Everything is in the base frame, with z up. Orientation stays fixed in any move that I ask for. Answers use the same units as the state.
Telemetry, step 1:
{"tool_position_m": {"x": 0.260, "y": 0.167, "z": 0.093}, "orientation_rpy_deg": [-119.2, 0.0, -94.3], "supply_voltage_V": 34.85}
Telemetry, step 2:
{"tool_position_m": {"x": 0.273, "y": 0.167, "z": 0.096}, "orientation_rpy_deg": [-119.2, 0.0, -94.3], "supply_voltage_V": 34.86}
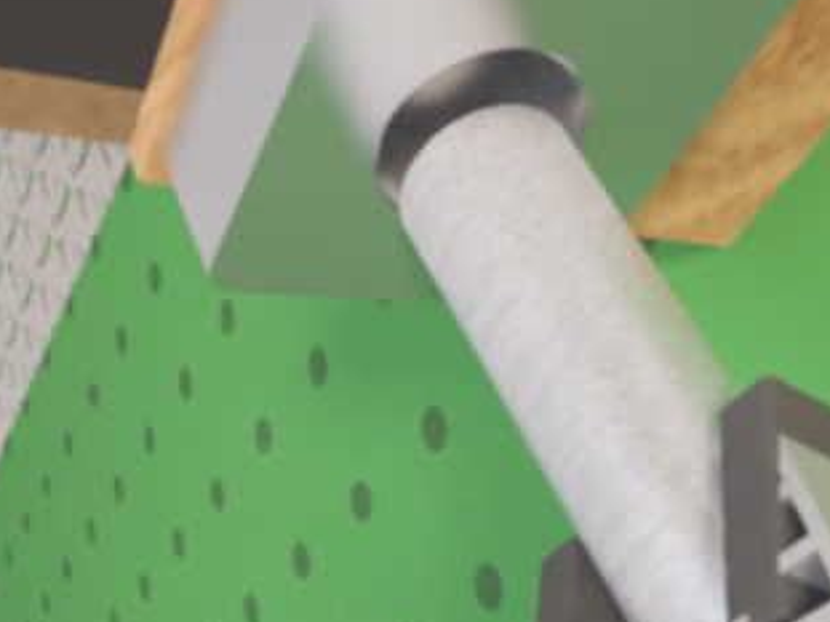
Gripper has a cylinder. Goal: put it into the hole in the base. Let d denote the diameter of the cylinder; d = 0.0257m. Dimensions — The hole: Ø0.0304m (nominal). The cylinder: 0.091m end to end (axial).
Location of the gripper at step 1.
{"x": 0.260, "y": 0.167, "z": 0.093}
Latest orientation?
[-119.2, 0.0, -94.3]
